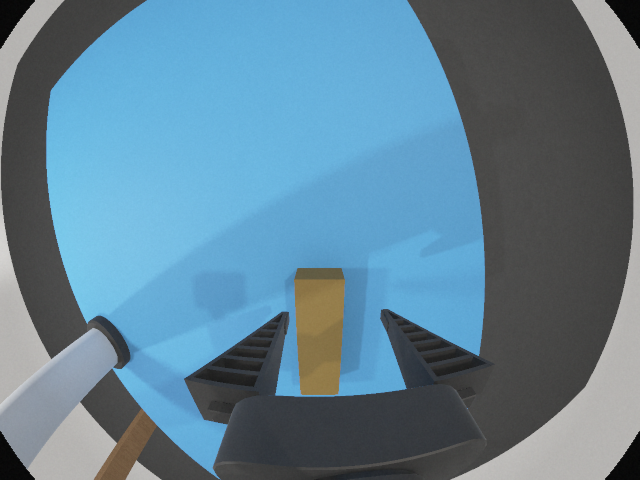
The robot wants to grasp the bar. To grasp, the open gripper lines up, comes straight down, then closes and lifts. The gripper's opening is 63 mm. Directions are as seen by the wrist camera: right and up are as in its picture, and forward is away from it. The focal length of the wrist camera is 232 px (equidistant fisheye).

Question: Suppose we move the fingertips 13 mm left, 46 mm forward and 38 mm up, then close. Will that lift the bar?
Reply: No.
